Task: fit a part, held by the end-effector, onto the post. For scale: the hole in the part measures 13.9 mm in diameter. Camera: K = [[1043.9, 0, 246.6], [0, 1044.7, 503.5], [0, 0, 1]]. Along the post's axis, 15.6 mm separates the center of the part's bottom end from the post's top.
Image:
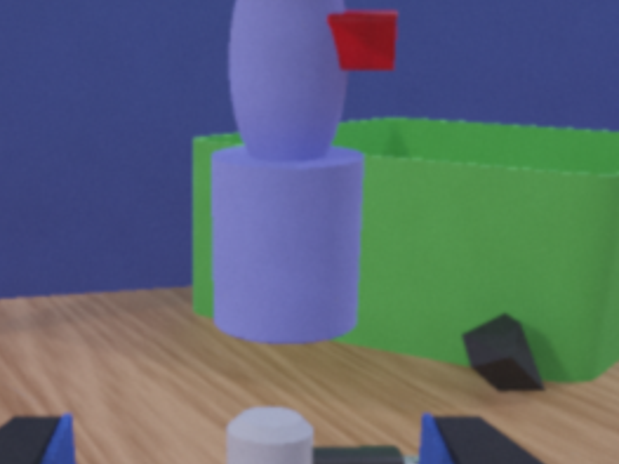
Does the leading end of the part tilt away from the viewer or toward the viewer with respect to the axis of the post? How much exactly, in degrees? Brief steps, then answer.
If it were straight, the part would be seen about 76° from end-on
It's seen about 73° from end-on
Its rear end leans 76 - 73 = 3° toward the viewer, so its leading end points away from the viewer
Answer: Away, 3 deg

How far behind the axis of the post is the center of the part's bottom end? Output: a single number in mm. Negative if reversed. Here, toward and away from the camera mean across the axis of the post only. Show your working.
Leading end at (285, 322), post at (270, 416)
Gap along the axis ≈ 15.6 mm
Pushed straight on, it lands at (281, 420)
Its miss has a component of 3.0 px toward the viewer
Scale that way ≈ 2.12 px/mm
Offset = 3.0 / 2.12 = 1.4 mm
Answer: -1.4

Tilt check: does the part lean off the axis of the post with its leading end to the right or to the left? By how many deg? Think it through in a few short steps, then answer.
Leading end at (285, 322)
30 mm back along its center line: (288, 110)
If it were straight, that would be at (293, 109)
The difference has a component of 5.3 px to the left
At about 7.24 px/mm, that's 5.3 / 7.24 = 0.7 mm
Its rear end leans asin(0.7 / 30) = 1° that way, so its leading end points to the right
Answer: Right, 1 deg
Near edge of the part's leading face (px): (284, 344)
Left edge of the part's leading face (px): (214, 321)
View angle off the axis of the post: 71 deg
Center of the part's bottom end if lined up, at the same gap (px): (273, 319)
